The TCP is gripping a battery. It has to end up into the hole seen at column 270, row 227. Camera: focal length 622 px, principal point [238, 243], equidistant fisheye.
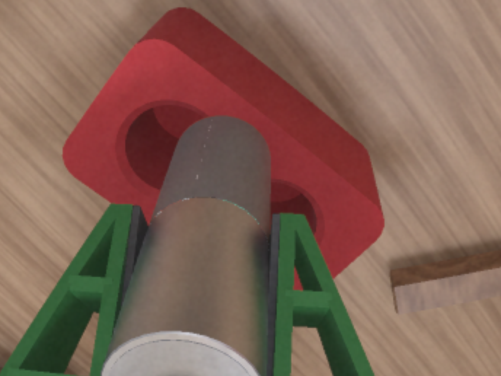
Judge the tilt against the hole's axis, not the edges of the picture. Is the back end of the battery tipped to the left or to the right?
right
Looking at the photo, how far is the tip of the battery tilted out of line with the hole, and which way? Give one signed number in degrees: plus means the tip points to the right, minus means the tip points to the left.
-1.9°
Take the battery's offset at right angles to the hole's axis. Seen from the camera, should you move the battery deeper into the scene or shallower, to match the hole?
Deeper
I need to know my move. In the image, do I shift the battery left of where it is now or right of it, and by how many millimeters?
Right of it, 12.9 mm
